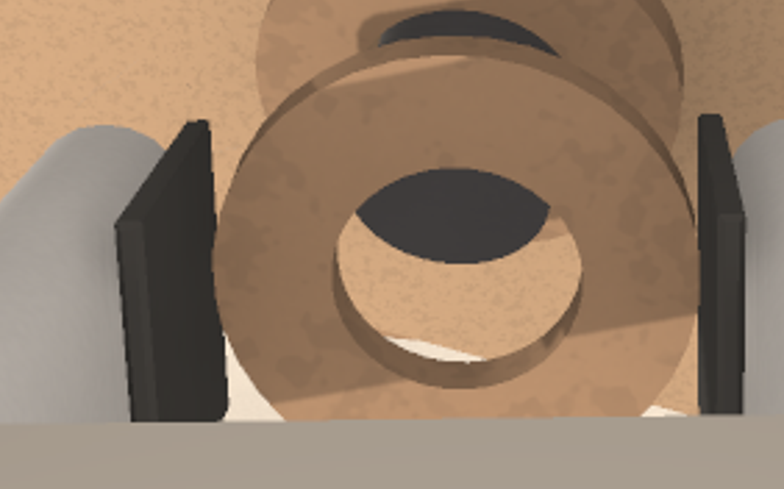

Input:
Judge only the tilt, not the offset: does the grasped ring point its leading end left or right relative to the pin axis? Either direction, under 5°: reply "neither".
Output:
neither

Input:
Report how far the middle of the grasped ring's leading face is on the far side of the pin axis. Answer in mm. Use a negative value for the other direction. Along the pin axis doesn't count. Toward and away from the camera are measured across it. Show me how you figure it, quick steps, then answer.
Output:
Leading end at [460, 255], pin at [447, 192]
Gap along the axis ≈ 9.0 mm
Pushed straight on, it lands at [476, 173]
Its miss has a component of 24.3 px toward the camera
Scale that way ≈ 8.87 px/mm
Offset = 24.3 / 8.87 = 2.7 mm
=> -2.7

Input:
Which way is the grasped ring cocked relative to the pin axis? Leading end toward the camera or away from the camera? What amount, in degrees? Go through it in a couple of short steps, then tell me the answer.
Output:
If it were straight, the grasped ring would be seen about 47° from end-on
It's seen about 28° from end-on
Its rear end leans 47 - 28 = 19° toward the camera, so its leading end points away from the camera
=> Away, 19°
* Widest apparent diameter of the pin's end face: 207 px
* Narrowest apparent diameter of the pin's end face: 144 px
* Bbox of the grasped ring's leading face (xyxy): [223, 35, 697, 455]
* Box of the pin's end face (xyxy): [345, 116, 549, 264]
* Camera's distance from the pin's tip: 16.2 cm
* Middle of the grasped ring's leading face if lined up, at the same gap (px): [430, 274]
